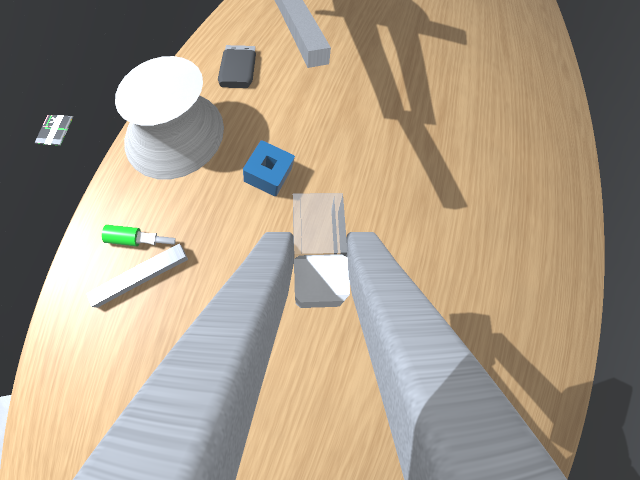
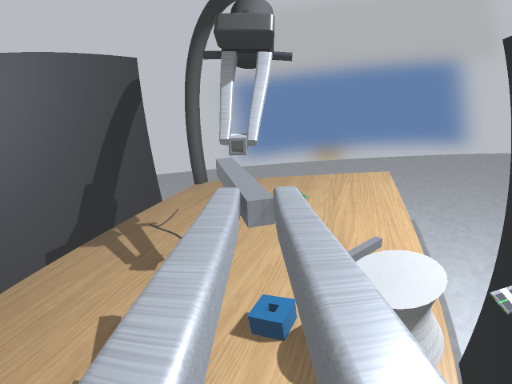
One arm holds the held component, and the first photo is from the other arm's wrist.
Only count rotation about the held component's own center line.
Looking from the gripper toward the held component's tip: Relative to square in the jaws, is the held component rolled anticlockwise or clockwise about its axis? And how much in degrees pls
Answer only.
0.1 deg anticlockwise

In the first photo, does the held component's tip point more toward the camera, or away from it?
Toward

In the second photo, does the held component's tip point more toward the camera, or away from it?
Away
